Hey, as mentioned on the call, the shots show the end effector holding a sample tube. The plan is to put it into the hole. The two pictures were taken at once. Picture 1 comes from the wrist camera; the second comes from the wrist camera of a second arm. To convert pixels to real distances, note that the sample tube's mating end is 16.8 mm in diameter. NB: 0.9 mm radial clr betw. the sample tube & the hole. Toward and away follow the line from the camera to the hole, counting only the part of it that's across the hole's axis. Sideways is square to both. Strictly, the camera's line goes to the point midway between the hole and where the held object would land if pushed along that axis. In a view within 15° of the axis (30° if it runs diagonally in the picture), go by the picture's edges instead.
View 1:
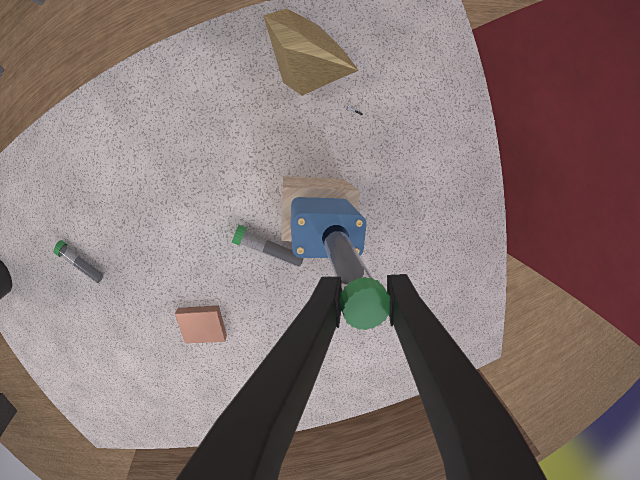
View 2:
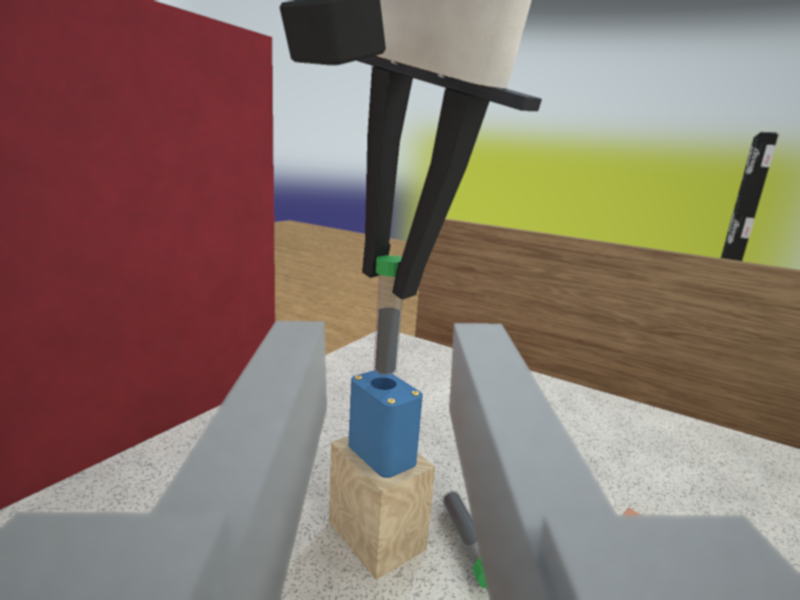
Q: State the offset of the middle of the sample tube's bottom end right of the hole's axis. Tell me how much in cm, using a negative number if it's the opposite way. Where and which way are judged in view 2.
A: 0.06
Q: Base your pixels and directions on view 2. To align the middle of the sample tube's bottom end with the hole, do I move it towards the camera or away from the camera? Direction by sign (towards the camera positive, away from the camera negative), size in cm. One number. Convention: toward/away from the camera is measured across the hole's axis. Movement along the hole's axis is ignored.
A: -0.06
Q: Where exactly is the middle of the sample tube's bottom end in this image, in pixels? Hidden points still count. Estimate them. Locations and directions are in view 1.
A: [336, 243]
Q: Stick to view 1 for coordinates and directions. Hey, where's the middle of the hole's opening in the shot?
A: [335, 237]
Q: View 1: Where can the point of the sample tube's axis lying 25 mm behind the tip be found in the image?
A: [344, 258]
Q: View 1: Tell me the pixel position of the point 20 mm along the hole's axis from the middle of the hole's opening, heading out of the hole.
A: [340, 248]
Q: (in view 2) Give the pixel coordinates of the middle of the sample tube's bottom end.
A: [385, 370]
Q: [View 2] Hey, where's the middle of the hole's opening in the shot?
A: [383, 383]
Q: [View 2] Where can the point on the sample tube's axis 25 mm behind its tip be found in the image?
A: [387, 337]
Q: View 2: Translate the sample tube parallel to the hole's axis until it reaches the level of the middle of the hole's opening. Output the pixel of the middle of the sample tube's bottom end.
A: [384, 383]
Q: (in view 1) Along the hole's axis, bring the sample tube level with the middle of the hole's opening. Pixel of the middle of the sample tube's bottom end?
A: [334, 238]
